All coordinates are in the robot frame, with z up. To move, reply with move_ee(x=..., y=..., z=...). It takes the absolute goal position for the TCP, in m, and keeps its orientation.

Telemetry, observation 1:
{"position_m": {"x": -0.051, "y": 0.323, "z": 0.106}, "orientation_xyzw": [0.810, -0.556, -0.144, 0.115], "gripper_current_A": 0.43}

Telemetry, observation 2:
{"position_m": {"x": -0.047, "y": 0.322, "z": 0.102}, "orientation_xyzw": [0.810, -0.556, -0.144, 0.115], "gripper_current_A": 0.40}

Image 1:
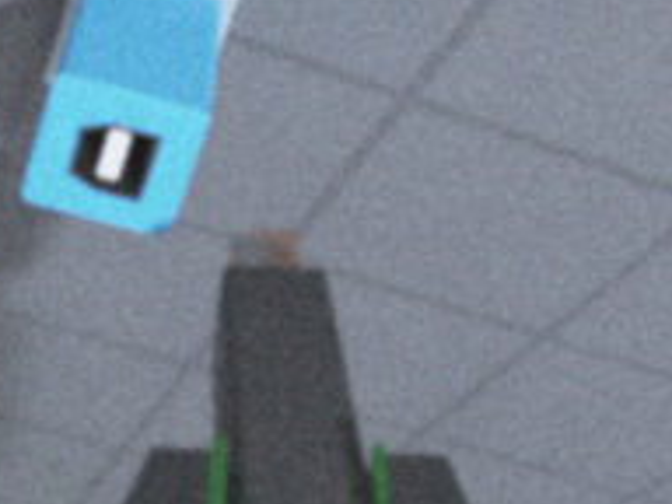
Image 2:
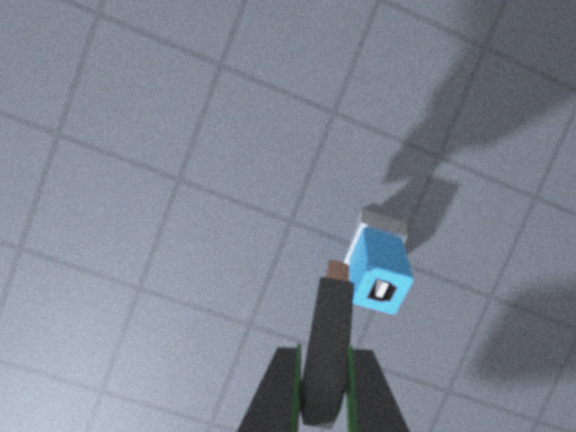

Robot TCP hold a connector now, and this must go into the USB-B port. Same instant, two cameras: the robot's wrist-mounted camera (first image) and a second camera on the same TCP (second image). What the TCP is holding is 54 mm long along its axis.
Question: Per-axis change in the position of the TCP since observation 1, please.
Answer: {"x": 0.004, "y": -0.001, "z": -0.004}
